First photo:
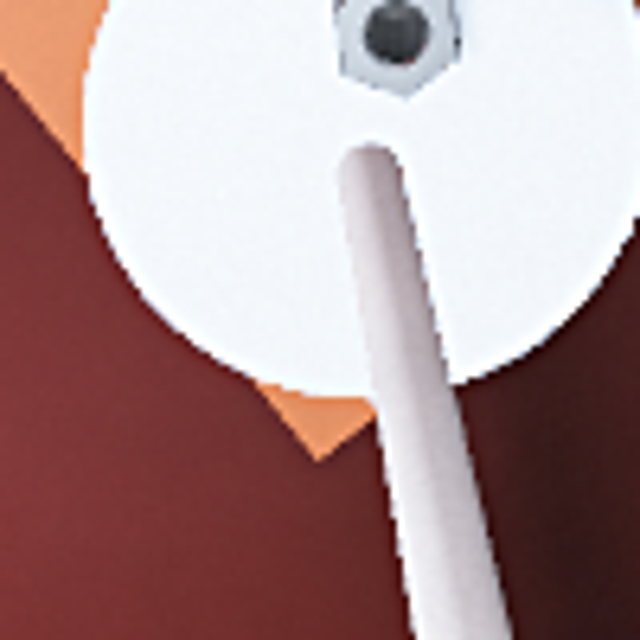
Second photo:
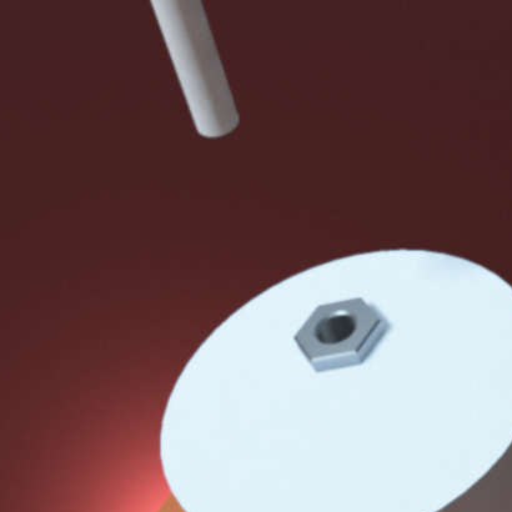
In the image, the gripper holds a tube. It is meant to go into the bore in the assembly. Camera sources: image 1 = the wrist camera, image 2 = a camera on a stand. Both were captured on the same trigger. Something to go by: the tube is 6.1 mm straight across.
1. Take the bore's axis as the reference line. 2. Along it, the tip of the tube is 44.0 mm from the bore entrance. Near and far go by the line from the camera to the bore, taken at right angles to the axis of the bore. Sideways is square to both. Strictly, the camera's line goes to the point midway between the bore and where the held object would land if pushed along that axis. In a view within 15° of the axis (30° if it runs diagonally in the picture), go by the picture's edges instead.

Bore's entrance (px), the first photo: (396, 34)
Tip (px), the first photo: (368, 172)
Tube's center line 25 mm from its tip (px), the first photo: (397, 312)
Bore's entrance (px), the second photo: (336, 327)
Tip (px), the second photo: (218, 122)
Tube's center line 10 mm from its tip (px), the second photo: (198, 66)
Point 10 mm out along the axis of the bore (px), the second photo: (316, 284)
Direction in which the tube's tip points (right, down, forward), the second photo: [0.13, 0.66, 0.74]
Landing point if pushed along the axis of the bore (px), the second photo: (318, 333)
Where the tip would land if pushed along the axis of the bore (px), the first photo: (368, 30)
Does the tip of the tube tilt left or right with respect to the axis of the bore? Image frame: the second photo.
Left
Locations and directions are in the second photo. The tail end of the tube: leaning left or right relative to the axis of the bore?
Right
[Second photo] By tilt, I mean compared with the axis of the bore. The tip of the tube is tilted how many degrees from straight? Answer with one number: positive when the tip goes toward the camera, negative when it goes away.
-6°
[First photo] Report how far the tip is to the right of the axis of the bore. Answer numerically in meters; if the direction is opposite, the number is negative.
-0.003
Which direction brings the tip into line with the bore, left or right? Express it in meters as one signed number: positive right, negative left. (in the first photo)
0.003
